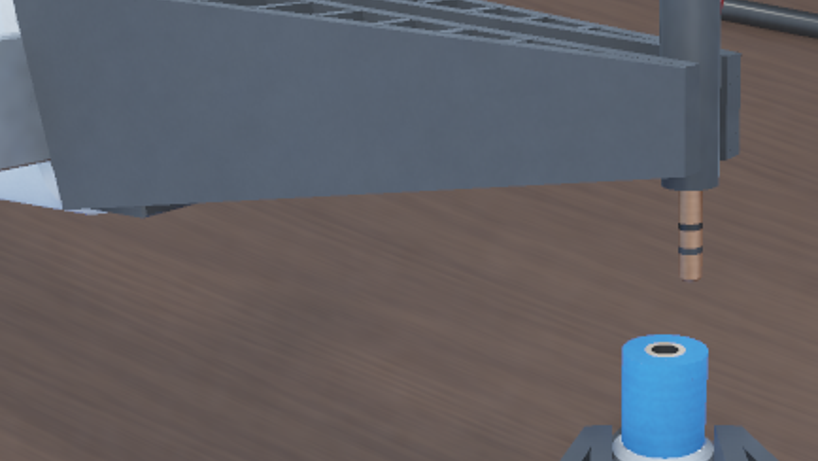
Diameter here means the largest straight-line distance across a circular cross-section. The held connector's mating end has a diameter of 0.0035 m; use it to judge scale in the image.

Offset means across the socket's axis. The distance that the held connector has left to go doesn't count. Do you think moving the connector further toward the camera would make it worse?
No
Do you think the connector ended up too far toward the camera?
No
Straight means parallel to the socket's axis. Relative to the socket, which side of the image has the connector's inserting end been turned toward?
Right
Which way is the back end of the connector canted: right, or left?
It's canted left.
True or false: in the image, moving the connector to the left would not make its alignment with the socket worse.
True
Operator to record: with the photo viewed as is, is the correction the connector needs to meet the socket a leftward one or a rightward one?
Leftward
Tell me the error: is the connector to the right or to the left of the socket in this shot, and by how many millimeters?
To the right, 3 millimeters
